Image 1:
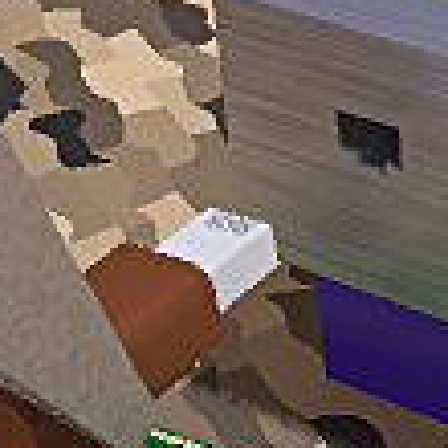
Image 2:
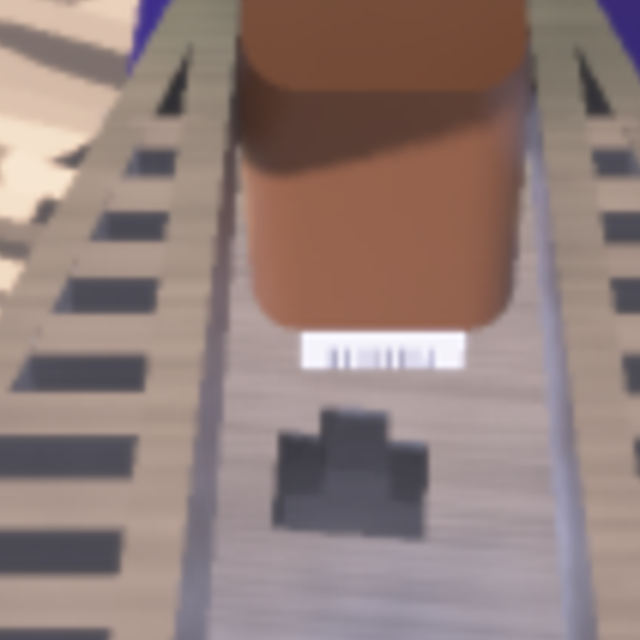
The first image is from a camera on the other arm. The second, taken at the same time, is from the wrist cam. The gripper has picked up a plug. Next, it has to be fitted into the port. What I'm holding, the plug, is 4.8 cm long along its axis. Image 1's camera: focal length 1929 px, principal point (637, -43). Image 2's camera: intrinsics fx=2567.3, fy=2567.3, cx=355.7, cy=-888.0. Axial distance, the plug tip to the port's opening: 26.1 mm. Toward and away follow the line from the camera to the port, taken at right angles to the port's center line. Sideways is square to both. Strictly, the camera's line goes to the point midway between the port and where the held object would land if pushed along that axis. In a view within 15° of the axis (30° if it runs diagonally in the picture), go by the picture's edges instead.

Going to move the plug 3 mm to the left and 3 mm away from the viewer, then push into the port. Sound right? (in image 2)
Not yet. That move goes the wrong way. Tilt the plug's rear end 3° toward the viewer, pivoting on its tip. Turn it 4° clockwise, as seen from its rear end. Move the plug 3 mm to the left and 3 mm toward the viewer. Then slide it straight in.

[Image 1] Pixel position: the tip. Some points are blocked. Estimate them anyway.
(245, 235)

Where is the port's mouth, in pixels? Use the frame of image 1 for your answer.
(368, 139)

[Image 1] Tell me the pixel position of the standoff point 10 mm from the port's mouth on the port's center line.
(327, 169)

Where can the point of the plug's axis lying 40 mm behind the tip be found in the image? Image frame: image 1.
(37, 399)

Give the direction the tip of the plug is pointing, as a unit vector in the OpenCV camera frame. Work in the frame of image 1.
[0.51, -0.42, 0.75]

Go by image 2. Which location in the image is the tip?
(381, 323)

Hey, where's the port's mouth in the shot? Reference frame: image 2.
(350, 485)

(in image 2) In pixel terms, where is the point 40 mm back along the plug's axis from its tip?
(384, 50)

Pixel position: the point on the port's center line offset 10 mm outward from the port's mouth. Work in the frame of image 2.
(349, 441)

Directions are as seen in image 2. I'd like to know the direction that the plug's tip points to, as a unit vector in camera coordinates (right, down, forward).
[0.00, 0.74, 0.67]

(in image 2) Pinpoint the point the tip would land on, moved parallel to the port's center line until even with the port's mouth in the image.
(383, 447)

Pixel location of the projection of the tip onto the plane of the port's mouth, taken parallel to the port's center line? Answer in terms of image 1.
(357, 152)
